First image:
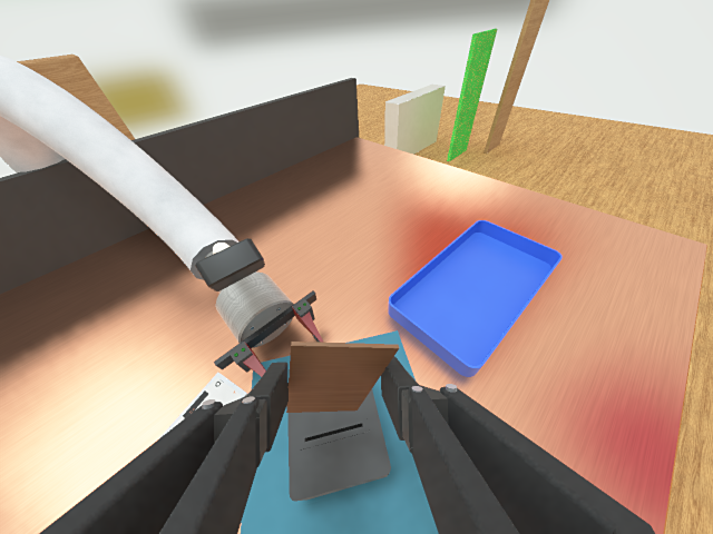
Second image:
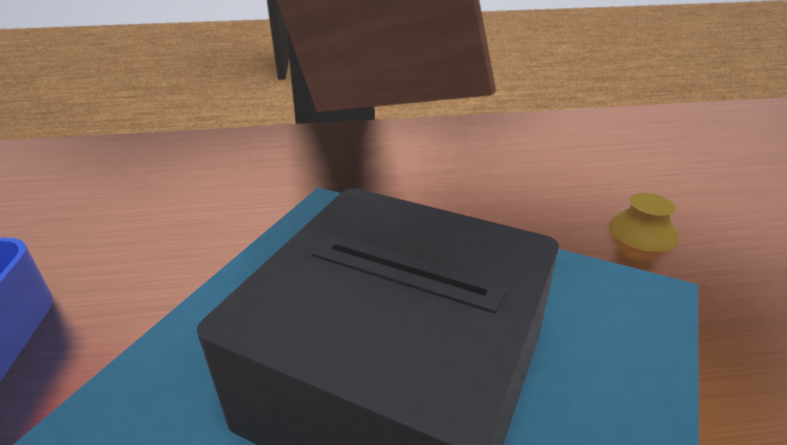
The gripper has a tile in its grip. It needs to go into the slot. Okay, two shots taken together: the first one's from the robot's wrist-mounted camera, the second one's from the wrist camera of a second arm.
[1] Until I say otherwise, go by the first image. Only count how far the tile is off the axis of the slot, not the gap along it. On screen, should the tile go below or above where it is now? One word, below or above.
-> below
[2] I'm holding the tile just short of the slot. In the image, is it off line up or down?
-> up
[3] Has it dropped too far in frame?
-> No
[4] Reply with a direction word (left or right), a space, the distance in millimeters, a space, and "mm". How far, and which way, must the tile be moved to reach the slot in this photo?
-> right 1 mm
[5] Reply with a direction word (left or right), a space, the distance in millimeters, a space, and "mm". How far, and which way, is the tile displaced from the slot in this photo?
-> left 1 mm
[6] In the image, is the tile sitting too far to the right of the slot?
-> No
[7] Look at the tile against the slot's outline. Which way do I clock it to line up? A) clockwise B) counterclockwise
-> B
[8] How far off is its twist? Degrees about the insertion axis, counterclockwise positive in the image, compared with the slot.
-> -7
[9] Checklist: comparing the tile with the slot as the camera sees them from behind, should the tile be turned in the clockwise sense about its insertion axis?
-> No
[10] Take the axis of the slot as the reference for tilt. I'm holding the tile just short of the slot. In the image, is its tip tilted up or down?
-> Down
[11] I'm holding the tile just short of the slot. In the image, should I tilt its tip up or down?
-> Up
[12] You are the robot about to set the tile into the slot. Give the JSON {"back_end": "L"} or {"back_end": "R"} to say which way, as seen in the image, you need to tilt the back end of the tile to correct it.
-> {"back_end": "L"}
